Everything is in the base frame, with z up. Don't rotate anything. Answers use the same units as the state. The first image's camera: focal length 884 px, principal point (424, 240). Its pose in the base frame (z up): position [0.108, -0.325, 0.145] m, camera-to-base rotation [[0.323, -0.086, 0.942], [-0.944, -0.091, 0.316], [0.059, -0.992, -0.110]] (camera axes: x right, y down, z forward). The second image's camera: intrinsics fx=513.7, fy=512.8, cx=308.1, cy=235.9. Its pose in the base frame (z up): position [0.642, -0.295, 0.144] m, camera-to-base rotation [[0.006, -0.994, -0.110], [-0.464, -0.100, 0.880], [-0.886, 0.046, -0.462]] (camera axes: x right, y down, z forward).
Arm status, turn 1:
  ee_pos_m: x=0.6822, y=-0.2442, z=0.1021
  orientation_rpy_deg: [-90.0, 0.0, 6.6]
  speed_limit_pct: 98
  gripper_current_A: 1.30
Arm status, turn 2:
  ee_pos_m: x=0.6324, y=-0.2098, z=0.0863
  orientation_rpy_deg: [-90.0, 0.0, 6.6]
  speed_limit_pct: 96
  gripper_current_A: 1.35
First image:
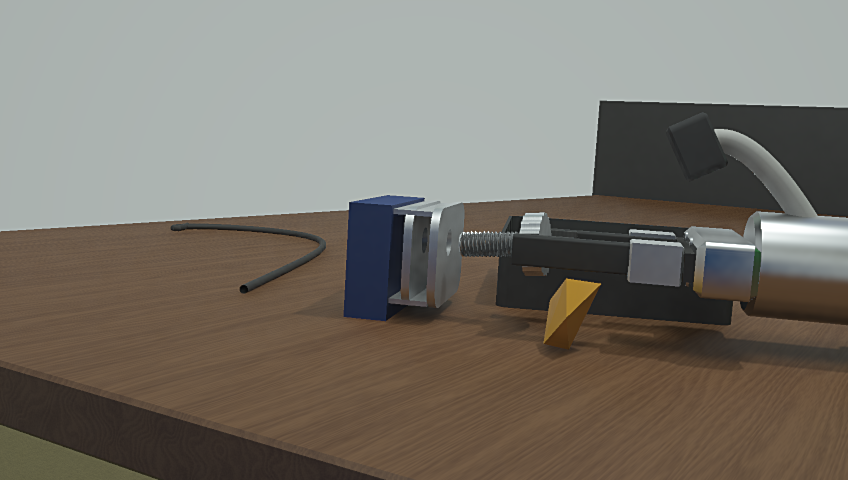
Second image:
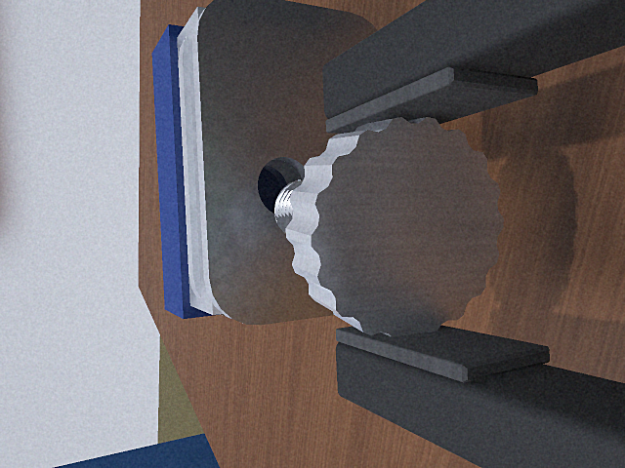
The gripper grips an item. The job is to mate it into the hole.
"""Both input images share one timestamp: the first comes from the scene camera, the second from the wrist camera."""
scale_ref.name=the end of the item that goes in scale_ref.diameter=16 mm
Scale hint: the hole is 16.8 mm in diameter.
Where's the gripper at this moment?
x=0.6324, y=-0.2098, z=0.0863
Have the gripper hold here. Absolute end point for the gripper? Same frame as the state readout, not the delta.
x=0.6324, y=-0.2098, z=0.0863
